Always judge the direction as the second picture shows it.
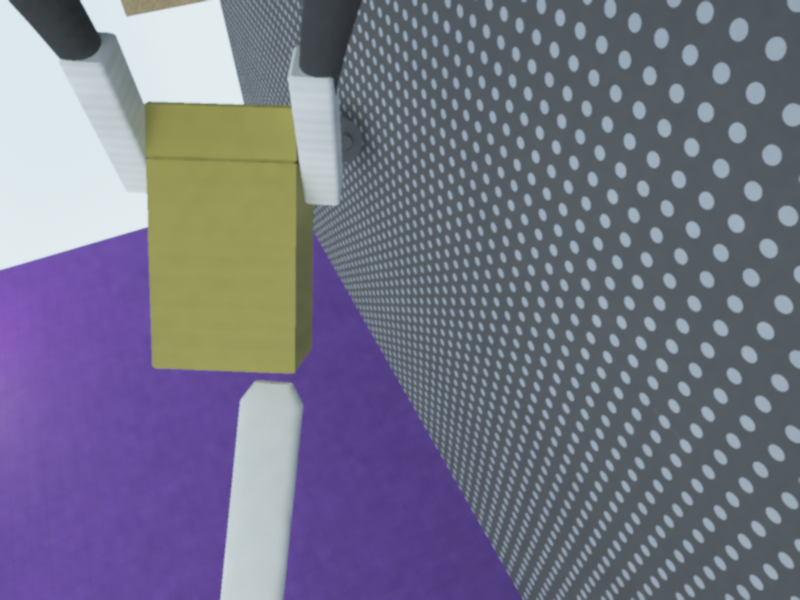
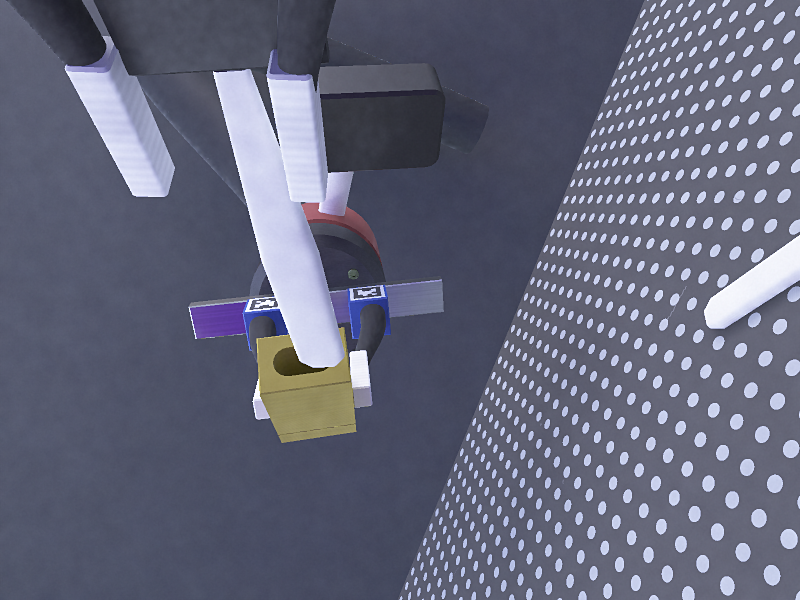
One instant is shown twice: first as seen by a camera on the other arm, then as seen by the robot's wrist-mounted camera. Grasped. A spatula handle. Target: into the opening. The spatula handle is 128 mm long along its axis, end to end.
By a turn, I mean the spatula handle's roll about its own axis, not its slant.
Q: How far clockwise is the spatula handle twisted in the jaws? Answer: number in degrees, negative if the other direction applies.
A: -2.0
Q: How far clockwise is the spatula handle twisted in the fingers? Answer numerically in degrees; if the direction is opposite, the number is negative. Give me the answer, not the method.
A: -2.0
